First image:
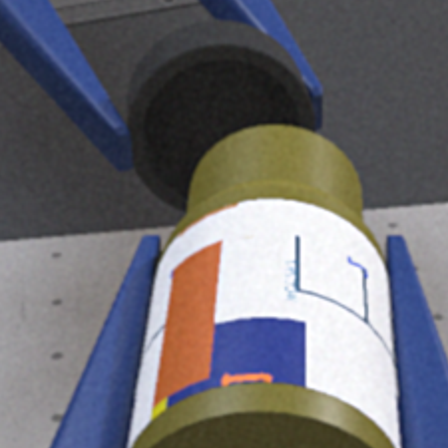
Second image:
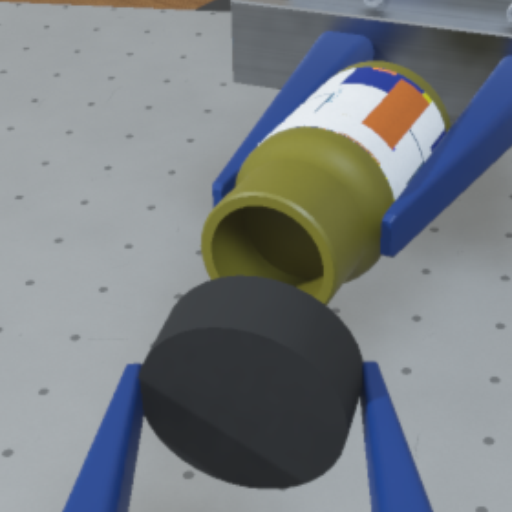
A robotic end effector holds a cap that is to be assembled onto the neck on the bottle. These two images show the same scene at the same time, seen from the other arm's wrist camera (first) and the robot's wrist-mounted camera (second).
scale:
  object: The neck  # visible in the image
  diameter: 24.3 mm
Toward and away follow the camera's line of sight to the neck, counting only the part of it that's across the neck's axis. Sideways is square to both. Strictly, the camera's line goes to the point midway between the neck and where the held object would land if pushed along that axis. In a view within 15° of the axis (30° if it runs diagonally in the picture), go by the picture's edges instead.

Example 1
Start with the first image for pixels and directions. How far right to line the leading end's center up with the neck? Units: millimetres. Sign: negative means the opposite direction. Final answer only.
8.8
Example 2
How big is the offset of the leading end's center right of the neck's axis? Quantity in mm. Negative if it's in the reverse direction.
-8.8
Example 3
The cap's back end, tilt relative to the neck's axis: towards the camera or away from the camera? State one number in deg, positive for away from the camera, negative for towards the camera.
8
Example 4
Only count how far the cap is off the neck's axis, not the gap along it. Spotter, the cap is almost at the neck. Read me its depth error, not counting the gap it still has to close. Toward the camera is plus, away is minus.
-3.5 mm
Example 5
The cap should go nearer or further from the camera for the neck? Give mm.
Nearer, 3.5 mm.
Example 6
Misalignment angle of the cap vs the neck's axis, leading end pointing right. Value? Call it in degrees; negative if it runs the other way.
7
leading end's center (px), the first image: (222, 134)
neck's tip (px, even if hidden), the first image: (276, 197)
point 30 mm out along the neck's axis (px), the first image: (280, 94)
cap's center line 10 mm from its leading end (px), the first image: (217, 110)
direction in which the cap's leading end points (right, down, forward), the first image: [0.13, 0.39, -0.91]
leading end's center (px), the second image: (263, 357)
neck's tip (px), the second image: (266, 261)
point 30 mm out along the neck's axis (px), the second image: (181, 357)
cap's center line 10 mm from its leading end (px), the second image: (244, 404)
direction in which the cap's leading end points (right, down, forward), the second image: [0.24, -0.59, 0.77]
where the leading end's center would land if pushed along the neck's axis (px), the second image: (318, 286)
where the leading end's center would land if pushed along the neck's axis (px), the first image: (212, 212)
